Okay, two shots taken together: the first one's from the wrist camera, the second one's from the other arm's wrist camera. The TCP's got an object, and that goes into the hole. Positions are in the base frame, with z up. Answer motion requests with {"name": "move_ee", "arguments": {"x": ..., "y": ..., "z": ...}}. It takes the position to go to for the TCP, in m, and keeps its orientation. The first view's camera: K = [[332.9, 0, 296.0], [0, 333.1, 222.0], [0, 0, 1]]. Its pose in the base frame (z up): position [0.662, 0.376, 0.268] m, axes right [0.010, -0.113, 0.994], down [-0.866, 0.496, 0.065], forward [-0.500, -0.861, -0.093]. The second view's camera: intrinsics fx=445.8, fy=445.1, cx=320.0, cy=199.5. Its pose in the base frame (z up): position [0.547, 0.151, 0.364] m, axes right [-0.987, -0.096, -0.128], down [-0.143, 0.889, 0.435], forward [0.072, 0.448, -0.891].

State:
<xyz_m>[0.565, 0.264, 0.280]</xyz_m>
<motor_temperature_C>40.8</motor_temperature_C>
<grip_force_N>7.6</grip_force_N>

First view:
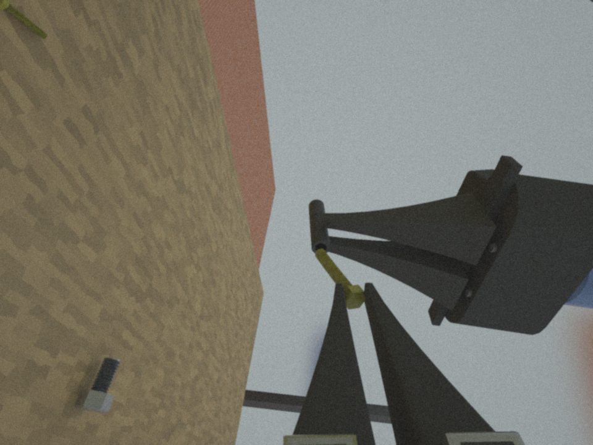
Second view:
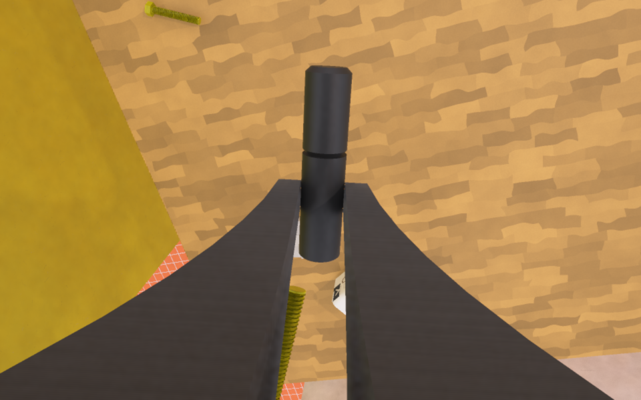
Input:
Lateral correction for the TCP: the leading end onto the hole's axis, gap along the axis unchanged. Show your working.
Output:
Now at [0.565, 0.264, 0.280]
Move by [-0.006, -0.001, 0.002]
x: 0.565 - 0.006 = 0.559
y: 0.264 - 0.001 = 0.263
z: 0.280 + 0.002 = 0.282
=> {"name": "move_ee", "arguments": {"x": 0.559, "y": 0.263, "z": 0.282}}
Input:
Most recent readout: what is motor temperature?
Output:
40.8 C
